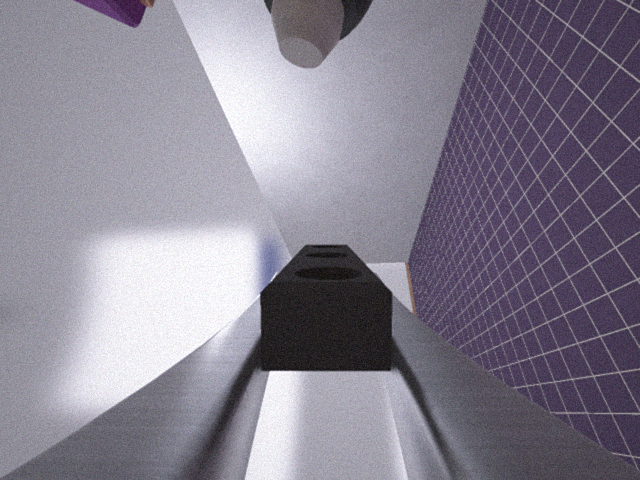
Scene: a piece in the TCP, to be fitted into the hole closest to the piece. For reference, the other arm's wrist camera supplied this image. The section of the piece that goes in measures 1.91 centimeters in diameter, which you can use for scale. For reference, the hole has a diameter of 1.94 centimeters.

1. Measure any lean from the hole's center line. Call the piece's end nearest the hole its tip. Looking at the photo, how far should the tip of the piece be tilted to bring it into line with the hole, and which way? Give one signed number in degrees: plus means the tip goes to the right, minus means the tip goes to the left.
12°
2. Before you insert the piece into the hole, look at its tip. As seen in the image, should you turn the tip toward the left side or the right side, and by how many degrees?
The right side, 12 degrees
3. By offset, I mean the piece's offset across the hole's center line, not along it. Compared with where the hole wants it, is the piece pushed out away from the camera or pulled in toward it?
Pushed out
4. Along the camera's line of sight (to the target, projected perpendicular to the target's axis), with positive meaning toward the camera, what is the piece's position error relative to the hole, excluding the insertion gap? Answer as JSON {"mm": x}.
{"mm": -2.4}
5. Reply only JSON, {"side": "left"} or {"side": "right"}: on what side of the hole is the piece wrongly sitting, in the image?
{"side": "left"}
